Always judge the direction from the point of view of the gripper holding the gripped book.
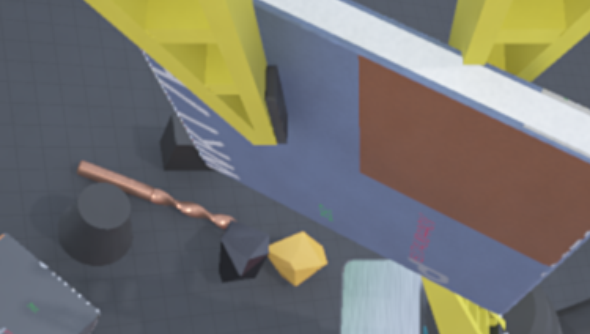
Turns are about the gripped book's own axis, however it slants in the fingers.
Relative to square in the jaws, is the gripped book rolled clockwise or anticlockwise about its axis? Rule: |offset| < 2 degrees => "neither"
clockwise

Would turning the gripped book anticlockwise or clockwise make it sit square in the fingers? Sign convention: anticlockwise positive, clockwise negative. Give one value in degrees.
29
